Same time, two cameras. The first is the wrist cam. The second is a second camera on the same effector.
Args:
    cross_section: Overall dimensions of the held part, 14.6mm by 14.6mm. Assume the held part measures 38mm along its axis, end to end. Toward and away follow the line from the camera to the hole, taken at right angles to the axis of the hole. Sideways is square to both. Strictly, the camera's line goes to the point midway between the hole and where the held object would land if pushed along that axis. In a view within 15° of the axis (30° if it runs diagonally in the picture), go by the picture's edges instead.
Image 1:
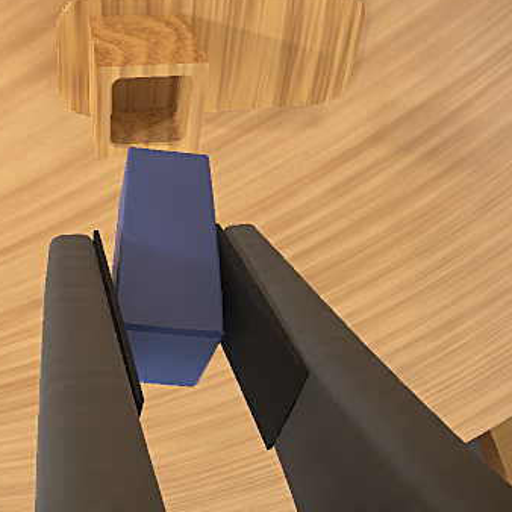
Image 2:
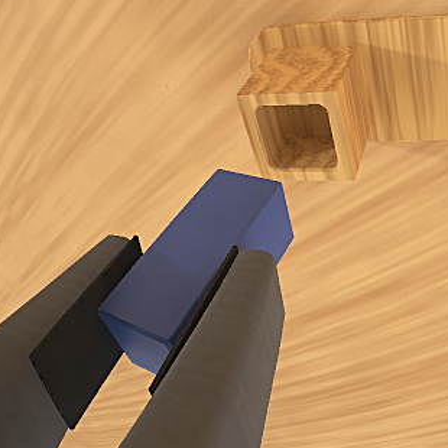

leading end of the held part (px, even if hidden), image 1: (162, 180)
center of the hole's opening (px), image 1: (150, 112)
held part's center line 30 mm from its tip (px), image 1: (160, 313)
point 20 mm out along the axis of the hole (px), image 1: (166, 172)
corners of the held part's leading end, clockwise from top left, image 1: (131, 147), (205, 155), (190, 210), (122, 202)
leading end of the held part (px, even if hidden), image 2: (256, 202)
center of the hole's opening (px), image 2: (296, 139)
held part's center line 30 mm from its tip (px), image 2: (173, 317)
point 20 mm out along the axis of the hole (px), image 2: (268, 196)
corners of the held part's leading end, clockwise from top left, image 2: (221, 169), (280, 181), (292, 234), (236, 220)
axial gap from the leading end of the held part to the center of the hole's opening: 22.7 mm
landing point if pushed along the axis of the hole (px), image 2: (289, 137)
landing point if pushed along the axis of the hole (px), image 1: (145, 110)
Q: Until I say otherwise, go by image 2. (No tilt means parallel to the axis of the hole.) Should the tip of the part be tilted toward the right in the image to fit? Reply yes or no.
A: no
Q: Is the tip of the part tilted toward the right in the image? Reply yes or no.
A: yes
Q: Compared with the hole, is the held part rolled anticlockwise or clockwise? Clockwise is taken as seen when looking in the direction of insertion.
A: clockwise
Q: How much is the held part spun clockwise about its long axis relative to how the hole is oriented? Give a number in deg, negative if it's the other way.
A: 4
